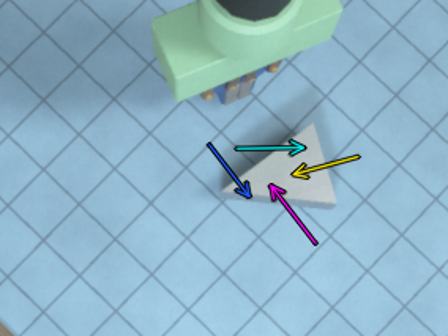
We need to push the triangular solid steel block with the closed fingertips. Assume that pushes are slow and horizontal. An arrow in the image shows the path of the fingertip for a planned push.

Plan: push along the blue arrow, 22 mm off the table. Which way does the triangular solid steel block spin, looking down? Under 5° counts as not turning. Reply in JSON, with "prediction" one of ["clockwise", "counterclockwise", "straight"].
{"prediction": "counterclockwise"}
